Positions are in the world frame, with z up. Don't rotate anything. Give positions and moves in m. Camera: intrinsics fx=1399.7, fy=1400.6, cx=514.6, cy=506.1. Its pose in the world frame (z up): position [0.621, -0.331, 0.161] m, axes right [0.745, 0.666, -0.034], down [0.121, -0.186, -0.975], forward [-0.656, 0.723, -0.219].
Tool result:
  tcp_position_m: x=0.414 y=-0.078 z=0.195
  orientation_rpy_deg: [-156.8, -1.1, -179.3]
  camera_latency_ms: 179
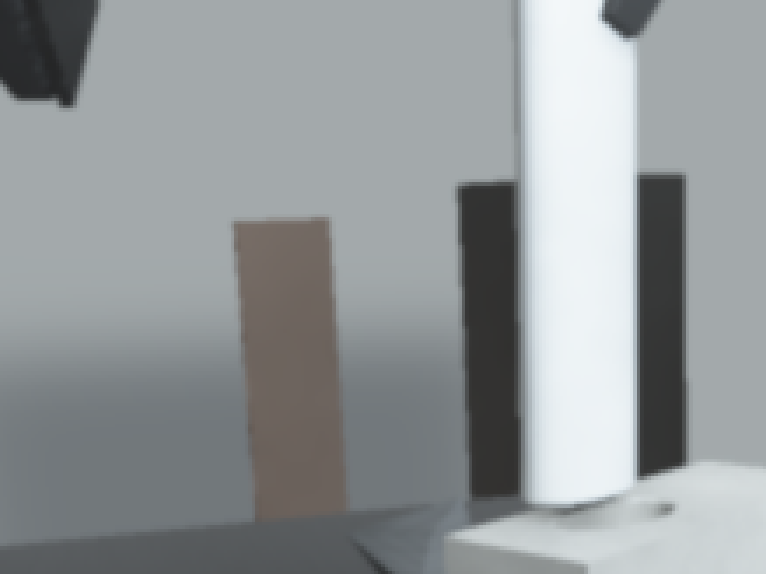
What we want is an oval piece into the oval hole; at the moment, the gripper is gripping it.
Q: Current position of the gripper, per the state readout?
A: x=0.414 y=-0.078 z=0.195
